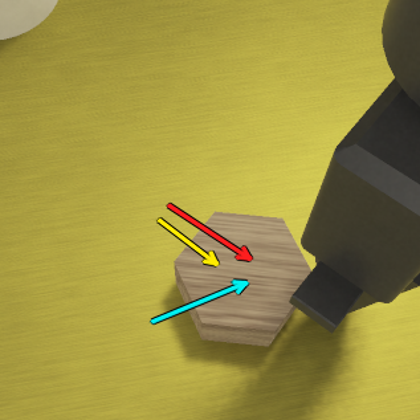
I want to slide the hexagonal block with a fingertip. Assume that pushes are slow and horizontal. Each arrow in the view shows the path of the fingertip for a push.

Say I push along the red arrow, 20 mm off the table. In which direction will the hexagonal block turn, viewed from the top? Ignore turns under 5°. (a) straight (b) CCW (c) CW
c
